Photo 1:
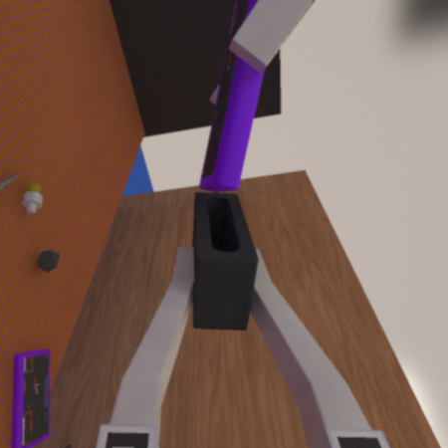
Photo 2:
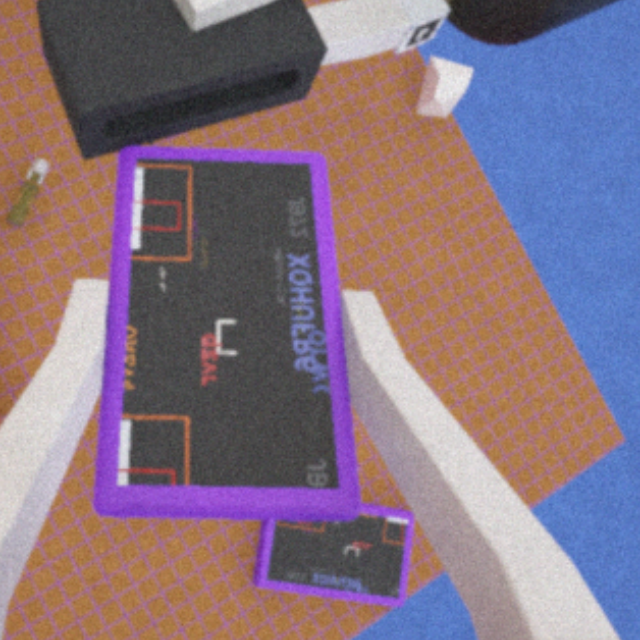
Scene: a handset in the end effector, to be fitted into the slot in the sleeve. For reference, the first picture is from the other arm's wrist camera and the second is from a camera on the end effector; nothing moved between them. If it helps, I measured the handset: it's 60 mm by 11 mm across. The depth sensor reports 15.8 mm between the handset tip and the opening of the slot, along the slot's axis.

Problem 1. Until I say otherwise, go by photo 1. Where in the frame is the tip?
(215, 189)
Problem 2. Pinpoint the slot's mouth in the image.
(221, 219)
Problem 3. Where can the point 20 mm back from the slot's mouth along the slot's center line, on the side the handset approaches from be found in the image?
(224, 181)
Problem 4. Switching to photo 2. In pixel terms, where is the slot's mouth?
(203, 105)
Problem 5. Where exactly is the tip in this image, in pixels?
(222, 158)
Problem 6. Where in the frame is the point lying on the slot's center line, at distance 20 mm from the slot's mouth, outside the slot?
(229, 164)
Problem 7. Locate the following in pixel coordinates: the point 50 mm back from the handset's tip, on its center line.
(224, 312)
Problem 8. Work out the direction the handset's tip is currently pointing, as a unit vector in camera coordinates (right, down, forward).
[0.01, -0.88, 0.47]
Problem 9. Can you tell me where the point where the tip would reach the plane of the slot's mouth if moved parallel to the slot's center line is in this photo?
(202, 113)
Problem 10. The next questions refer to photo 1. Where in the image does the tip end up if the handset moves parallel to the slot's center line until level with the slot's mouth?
(212, 219)
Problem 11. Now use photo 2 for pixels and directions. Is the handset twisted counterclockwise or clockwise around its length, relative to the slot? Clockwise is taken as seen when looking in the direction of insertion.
Counterclockwise
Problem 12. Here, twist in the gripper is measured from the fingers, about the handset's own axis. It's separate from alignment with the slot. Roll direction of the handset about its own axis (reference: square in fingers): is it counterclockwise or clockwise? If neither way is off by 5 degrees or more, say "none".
none
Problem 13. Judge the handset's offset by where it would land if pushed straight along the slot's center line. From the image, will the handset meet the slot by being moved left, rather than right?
No
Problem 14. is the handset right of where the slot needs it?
no
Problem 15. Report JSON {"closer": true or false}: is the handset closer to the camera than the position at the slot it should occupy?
{"closer": false}
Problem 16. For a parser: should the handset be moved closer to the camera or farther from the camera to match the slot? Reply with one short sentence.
It should be moved closer to the camera.
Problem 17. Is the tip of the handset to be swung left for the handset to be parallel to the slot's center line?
Yes
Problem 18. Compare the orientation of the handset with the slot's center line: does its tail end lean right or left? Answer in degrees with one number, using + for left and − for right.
18
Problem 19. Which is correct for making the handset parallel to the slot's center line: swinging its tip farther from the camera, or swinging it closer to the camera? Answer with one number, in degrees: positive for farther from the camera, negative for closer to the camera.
-17
